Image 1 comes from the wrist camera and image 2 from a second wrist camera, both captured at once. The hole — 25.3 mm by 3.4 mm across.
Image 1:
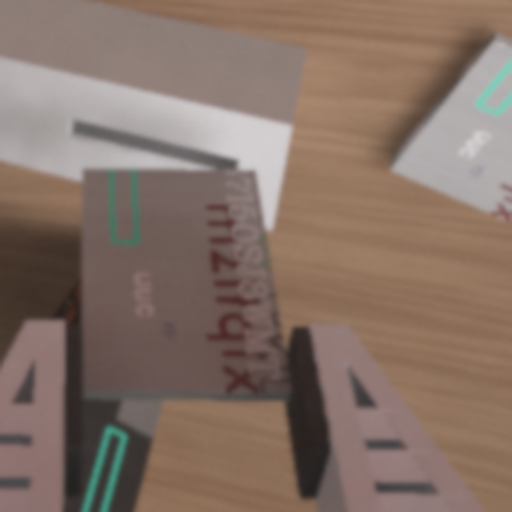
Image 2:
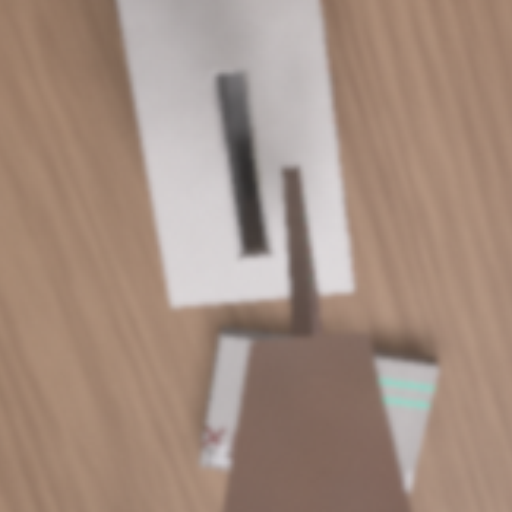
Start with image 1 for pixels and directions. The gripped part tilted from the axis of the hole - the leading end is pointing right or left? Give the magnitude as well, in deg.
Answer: left, 17 degrees

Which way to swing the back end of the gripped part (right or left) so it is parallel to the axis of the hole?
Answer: left

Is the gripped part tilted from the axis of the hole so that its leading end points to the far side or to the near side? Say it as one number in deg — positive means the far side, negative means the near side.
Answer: 3

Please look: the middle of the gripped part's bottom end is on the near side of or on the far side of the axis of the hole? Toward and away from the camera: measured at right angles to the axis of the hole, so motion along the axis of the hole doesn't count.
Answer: near side
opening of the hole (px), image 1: (150, 148)
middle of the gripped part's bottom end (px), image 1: (168, 172)
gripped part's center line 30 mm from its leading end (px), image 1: (185, 379)
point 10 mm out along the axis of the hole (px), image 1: (133, 200)
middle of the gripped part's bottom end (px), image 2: (301, 234)
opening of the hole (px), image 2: (242, 166)
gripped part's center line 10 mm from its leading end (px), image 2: (306, 306)
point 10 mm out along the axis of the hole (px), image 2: (240, 212)
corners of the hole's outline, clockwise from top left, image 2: (214, 76), (242, 73), (268, 251), (241, 254)
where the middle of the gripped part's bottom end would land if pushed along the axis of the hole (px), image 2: (299, 192)
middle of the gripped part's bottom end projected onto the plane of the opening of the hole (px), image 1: (182, 125)

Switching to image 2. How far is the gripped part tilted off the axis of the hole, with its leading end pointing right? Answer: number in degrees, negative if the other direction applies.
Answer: -2

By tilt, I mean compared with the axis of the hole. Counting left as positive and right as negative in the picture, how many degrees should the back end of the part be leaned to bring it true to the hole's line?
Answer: 2°
